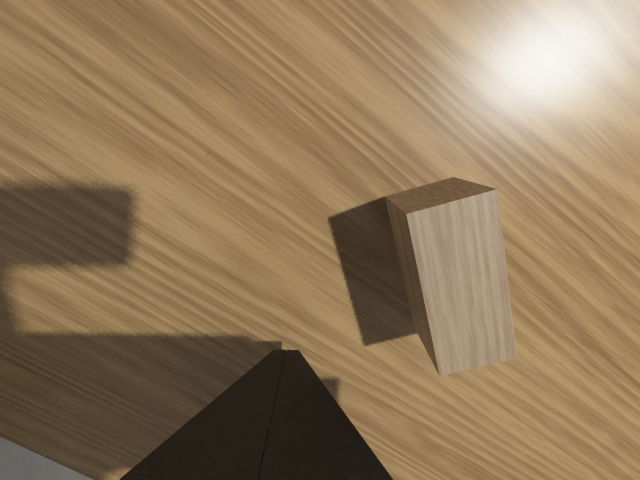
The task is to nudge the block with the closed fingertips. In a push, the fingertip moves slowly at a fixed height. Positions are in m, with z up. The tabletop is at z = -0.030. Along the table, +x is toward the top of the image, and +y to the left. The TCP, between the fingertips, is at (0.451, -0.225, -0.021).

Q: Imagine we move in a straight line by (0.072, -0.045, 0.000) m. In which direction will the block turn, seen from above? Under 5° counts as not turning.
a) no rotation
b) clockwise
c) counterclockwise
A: b
